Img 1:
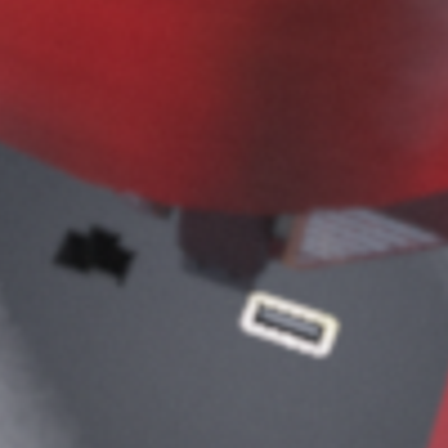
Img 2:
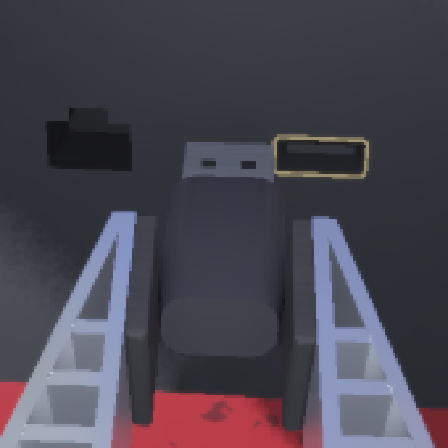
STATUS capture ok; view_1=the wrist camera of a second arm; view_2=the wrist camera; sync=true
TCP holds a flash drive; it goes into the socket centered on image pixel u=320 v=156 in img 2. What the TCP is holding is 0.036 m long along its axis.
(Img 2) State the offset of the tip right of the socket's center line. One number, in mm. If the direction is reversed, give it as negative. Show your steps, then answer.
Tip at (229, 156), socket at (320, 156)
Gap along the axis ≈ 5.7 mm
Pushed straight in, it lands at (231, 140)
Its miss has a component of 89.0 px left
Scale that way ≈ 7.01 px/mm
Offset = 89.0 / 7.01 = 12.7 mm
Final answer: -12.7

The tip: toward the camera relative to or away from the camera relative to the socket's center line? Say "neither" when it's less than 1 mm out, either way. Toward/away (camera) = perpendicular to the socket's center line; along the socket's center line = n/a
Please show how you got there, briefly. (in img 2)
Img 2: tip at (229, 156), socket at (320, 156)
Img 1: tip at (221, 271), socket at (289, 324)
Let g be the gap along the axis, d the offset away from img 2's camera, and s the offset to the right in img 2
s ≈ -12.7 mm
In img 2 it looks -0.8 mm out along the axis: 0.39 g + 0.92 d + 0.1 s = -0.8
In img 1 it looks 5.2 mm out along the axis: 0.49 g - 0.87 d - 0.06 s = 5.2
Solving: g = 5.7 mm, d = -1.9 mm
Final answer: toward

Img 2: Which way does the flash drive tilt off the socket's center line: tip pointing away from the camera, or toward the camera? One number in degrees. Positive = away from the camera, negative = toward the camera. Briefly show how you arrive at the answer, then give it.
If it were straight, the flash drive would be seen about 23° from end-on
It's seen about 32° from end-on
Its tail end leans 32 - 23 = 9° away from the camera, so its tip points toward the camera
Final answer: -9

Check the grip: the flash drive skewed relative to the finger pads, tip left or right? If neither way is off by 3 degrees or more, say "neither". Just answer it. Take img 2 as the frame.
neither
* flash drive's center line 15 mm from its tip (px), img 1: (227, 234)
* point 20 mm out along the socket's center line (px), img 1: (306, 259)
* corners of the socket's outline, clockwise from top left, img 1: (257, 298), (331, 324), (321, 350), (247, 324)
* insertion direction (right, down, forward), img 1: [0.01, 0.56, 0.83]
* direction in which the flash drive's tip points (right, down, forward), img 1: [0.04, 0.43, 0.90]
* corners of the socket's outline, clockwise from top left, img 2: (277, 138), (366, 142), (362, 175), (275, 171)
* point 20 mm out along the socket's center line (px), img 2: (323, 218)
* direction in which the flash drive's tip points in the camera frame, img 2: [0.07, -0.61, 0.79]
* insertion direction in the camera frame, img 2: [0.10, -0.48, 0.87]
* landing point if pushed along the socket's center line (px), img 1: (218, 289)
